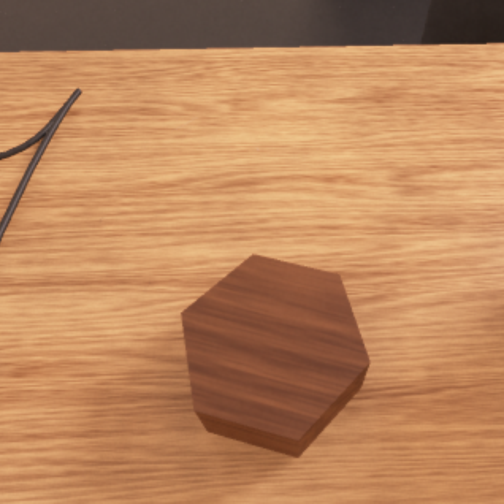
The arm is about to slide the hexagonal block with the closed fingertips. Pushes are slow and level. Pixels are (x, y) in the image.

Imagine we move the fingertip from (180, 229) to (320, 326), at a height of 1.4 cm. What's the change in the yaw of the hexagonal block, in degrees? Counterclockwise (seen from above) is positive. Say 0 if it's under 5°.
-41
